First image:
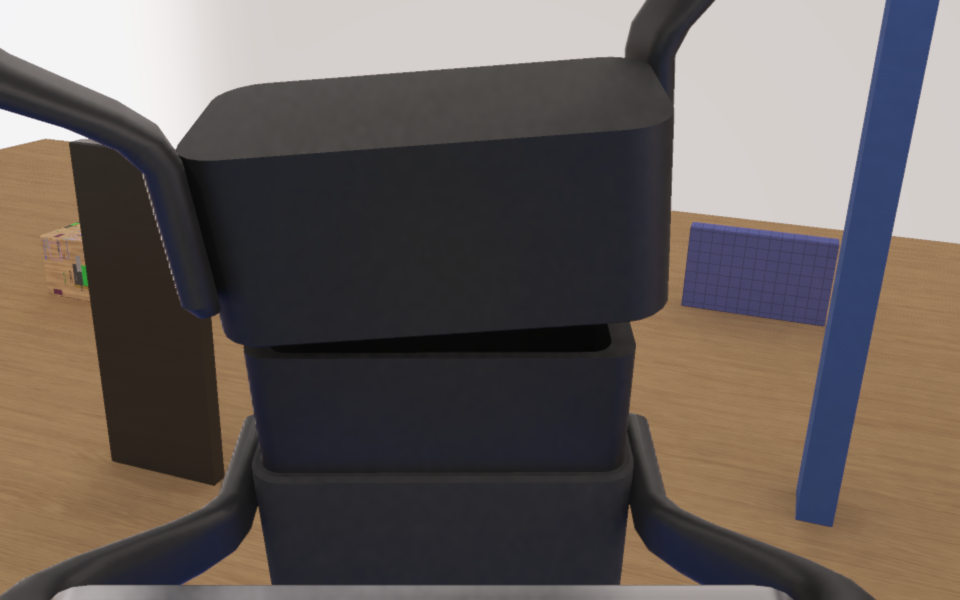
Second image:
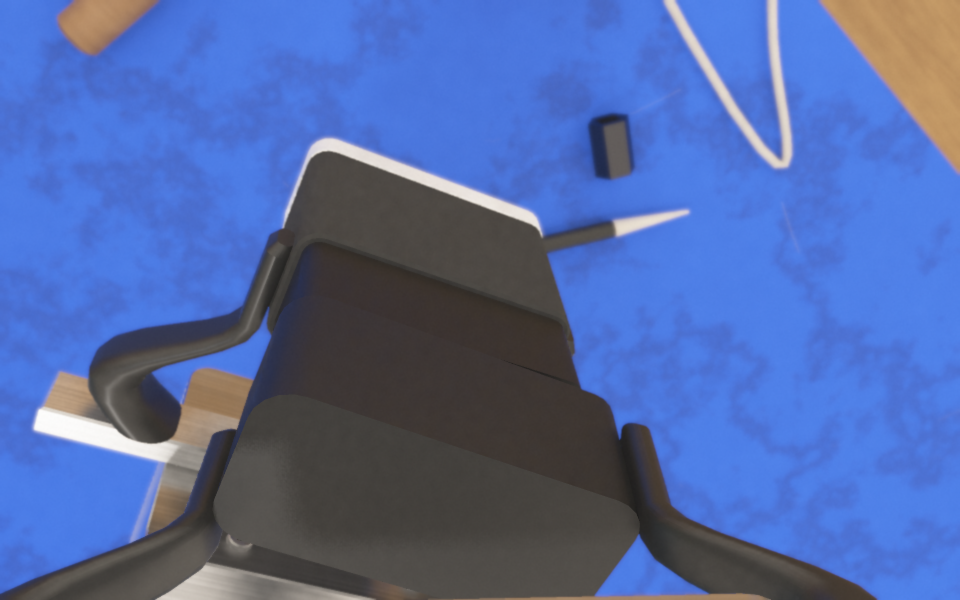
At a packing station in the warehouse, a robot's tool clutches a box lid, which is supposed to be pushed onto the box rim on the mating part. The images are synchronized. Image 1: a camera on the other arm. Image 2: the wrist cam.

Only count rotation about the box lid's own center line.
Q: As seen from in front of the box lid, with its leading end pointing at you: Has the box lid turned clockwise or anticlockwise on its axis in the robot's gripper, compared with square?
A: Anticlockwise
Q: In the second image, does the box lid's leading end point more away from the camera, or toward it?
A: Away
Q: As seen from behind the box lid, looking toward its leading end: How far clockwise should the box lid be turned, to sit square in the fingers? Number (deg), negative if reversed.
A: -24.6
